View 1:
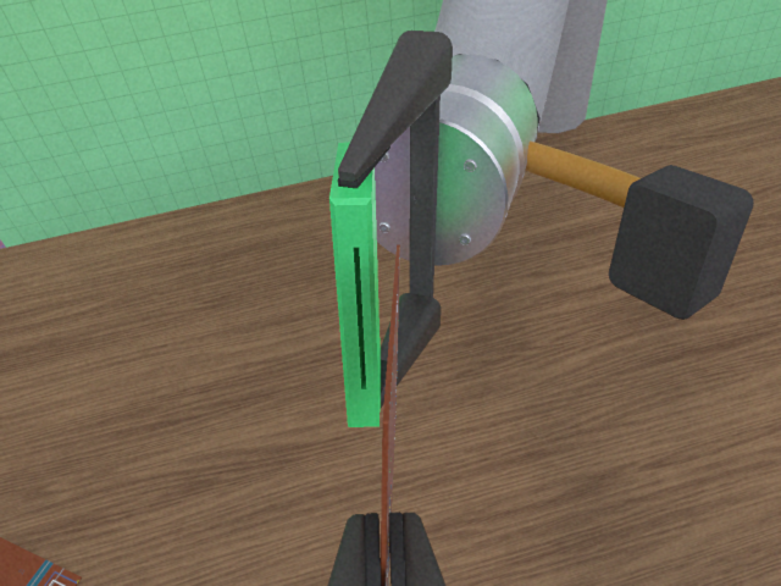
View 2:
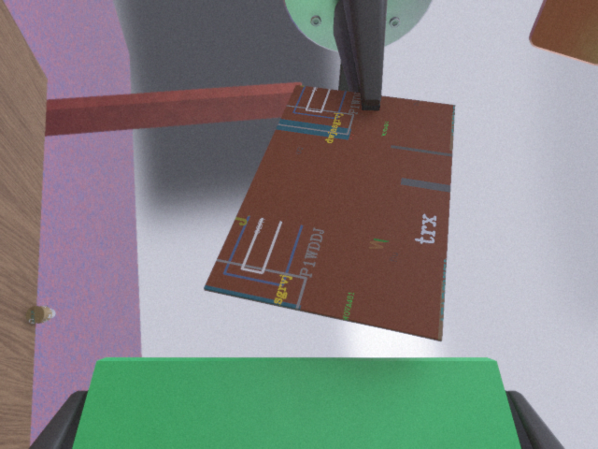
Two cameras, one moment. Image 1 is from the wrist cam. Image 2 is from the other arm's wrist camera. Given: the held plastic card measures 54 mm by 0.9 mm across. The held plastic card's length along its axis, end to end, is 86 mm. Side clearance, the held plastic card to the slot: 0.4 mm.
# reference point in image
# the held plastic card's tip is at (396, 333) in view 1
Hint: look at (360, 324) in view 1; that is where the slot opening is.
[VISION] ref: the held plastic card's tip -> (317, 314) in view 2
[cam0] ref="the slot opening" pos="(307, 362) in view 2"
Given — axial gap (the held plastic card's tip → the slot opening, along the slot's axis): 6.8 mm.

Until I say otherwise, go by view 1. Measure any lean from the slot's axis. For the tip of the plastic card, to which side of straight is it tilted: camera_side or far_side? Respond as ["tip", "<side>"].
["tip", "far_side"]
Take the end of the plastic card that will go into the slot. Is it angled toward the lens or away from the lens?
Away from the lens
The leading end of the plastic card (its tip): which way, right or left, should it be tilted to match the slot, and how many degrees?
Left, 2.7°
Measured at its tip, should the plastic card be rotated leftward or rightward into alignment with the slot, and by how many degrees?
Leftward, 2.7°
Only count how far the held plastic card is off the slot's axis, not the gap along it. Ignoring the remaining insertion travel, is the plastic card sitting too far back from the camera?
No.
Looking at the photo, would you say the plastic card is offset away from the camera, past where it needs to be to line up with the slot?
No
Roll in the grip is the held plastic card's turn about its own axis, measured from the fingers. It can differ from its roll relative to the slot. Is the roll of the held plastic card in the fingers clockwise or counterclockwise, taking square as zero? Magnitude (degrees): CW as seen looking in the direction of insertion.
Clockwise, 2.3°
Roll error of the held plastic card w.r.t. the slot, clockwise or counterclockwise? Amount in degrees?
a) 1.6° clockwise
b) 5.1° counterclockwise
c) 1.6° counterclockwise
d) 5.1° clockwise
a
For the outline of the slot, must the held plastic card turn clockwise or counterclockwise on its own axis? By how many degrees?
Counterclockwise, 1.6°
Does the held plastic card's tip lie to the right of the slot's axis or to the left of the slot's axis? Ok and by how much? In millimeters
Right, 10.7 mm
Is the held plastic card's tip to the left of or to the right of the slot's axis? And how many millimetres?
Right, 10.7 mm
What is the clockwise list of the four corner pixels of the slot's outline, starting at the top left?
(353, 249), (359, 249), (366, 388), (361, 388)
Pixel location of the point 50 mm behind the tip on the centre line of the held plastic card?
(390, 434)
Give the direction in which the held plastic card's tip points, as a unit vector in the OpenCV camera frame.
[0.04, -0.36, 0.93]
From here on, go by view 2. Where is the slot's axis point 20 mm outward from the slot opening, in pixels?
(306, 286)
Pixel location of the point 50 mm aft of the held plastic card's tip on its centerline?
(355, 165)
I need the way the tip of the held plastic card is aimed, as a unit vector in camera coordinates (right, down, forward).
[-0.25, 0.74, -0.63]
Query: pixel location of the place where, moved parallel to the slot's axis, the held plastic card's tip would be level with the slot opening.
(317, 343)
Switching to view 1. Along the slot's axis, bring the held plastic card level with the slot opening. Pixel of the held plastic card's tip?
(396, 319)
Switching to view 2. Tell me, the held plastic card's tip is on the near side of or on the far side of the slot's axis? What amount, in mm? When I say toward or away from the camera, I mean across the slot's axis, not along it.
Near side, 10.7 mm
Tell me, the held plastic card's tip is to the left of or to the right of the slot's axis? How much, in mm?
Right, 2.4 mm
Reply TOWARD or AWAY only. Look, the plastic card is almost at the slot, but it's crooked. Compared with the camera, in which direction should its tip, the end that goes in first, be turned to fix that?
AWAY
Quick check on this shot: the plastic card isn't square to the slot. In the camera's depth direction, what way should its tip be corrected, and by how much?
Away from the camera, 2.8°
